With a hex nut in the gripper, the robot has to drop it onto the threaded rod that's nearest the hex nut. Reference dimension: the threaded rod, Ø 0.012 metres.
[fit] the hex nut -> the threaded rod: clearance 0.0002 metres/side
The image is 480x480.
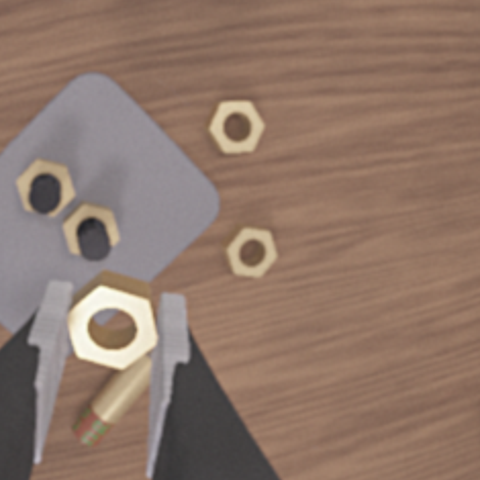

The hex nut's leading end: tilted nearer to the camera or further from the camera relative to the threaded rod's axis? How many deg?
nearer, 5°
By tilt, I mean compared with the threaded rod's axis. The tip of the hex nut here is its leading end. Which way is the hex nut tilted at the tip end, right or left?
Right
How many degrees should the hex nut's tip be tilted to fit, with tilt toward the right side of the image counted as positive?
-11°
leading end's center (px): (114, 308)
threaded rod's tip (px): (95, 246)
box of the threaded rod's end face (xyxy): [78, 230, 111, 262]
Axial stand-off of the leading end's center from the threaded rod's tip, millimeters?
Hard to tell from this far: roughly 50 to 71 mm. A closer look would help.
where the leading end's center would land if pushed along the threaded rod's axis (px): (97, 246)
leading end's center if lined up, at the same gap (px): (111, 307)
